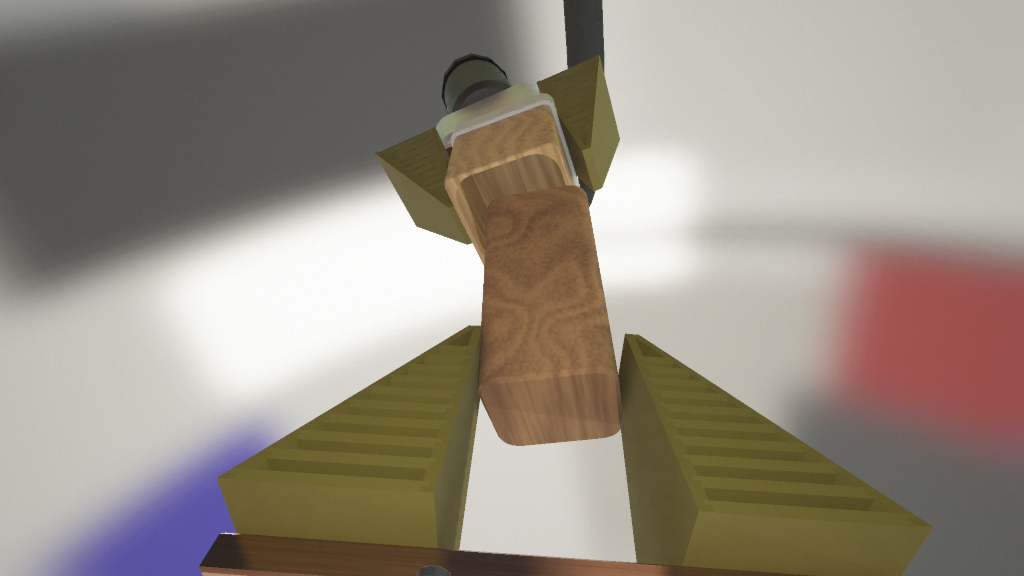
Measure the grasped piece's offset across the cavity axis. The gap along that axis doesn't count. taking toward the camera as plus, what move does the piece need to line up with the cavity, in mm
-3.0 mm
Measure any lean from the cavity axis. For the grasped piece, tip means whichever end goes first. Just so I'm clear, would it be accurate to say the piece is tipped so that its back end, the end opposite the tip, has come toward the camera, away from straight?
No
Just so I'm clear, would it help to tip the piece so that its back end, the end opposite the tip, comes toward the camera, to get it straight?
Yes
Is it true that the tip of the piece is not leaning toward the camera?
No
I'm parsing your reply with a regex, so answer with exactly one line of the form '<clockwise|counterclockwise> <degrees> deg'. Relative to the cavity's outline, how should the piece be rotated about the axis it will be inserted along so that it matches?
counterclockwise 9 deg
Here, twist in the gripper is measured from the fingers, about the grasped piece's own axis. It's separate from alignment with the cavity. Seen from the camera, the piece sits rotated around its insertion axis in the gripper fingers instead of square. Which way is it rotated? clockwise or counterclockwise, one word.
counterclockwise
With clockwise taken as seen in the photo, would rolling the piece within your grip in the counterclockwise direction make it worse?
Yes
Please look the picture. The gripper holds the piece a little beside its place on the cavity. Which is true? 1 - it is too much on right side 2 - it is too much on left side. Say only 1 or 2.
1
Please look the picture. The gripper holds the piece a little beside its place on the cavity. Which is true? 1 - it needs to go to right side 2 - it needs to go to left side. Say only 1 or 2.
2
